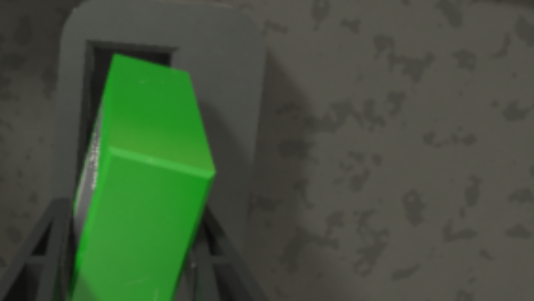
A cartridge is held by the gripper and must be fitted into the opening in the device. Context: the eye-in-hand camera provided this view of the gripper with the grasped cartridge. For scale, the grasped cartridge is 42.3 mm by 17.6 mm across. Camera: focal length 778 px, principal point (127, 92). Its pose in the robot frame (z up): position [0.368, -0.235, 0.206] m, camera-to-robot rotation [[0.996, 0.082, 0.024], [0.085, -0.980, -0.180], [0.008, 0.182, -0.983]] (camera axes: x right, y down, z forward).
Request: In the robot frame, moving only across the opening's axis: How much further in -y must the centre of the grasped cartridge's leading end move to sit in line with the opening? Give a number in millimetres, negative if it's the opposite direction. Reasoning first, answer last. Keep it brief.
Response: Move right ≈ -0.6 mm, along [1.00, 0.09, 0.00]
Move down in the image ≈ 0.1 mm, along [0.09, -1.00, 0.00]
y: -0.6 × 0.09 + 0.1 × -1.0 = -0.2 mm
Final answer: 0.2
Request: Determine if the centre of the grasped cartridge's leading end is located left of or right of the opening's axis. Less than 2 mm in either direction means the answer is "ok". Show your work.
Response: Leading end at (127, 145), opening at (125, 139)
Gap along the axis ≈ 5.6 mm
Pushed straight in, it lands at (127, 139)
Its miss has a component of 2.5 px right
Scale that way ≈ 4.08 px/mm
Offset = 2.5 / 4.08 = 0.6 mm
Final answer: ok
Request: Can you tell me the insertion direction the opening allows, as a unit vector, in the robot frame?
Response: [0.00, 0.00, -1.00]
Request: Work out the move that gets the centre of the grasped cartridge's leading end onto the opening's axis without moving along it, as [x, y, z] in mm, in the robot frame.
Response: [-0.6, -0.1, 0.0]
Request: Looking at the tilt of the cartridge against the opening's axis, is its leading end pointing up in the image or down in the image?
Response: Up
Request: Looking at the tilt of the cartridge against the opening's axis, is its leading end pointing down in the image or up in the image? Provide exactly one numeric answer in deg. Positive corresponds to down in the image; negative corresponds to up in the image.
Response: -7
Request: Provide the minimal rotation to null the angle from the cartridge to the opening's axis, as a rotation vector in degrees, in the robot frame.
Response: [-7, 0, 0]
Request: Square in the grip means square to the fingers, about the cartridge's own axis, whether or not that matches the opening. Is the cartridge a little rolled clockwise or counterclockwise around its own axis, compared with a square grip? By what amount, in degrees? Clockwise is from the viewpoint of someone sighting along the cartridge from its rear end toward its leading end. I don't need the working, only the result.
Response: 15° clockwise
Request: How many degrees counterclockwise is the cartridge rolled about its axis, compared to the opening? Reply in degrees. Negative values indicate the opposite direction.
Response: -10
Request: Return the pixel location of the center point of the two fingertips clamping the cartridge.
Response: (127, 219)
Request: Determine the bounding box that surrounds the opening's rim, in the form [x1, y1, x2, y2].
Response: [79, 47, 172, 227]
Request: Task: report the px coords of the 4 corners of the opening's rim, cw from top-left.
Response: (93, 47), (172, 54), (155, 227), (79, 221)
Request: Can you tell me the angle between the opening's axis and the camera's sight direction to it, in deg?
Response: 14
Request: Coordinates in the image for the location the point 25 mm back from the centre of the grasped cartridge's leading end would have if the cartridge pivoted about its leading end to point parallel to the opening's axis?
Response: (128, 175)
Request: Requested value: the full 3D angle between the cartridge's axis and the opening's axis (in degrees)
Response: 7
